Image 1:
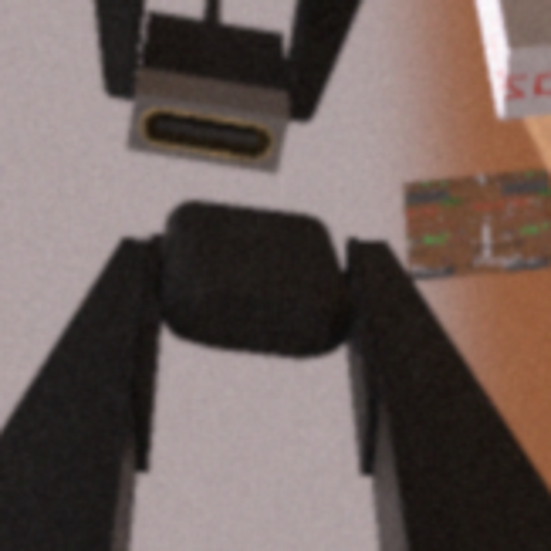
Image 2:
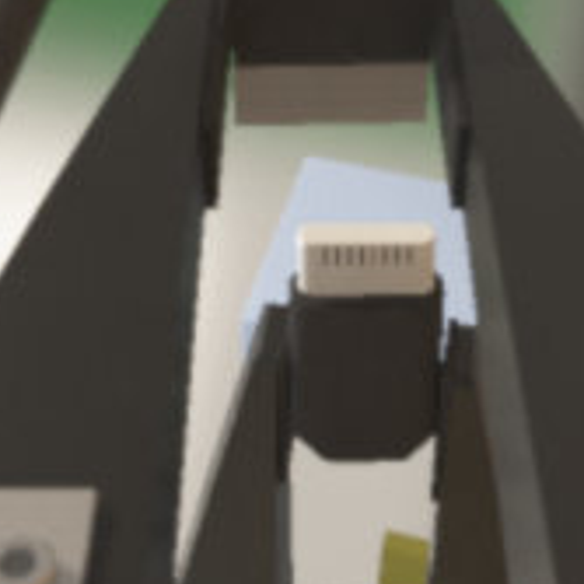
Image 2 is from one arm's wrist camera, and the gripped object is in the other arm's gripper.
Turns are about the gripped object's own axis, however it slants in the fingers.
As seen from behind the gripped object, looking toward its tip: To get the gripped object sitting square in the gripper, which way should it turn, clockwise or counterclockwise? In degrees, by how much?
counterclockwise, 7.3°
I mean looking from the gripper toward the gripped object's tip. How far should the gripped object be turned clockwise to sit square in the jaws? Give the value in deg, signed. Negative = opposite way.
-7.3
